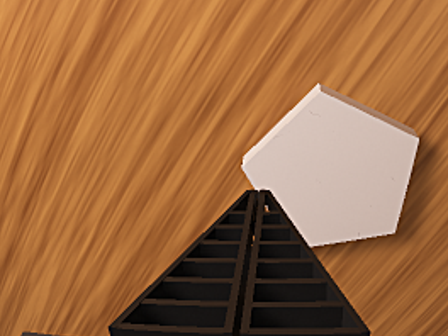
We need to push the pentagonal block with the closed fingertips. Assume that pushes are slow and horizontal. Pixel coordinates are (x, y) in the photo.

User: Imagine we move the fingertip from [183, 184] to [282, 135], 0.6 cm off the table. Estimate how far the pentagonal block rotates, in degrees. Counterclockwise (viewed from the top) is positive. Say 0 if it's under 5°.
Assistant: -21
